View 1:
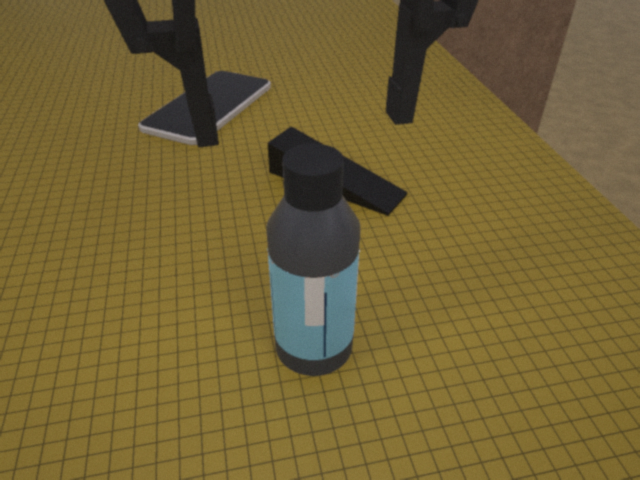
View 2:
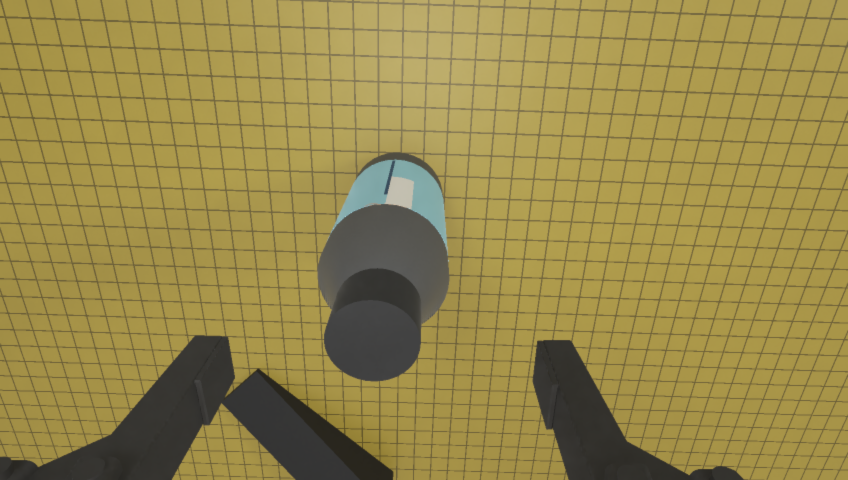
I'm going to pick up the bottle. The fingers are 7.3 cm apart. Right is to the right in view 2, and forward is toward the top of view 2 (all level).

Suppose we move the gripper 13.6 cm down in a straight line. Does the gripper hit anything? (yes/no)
yes
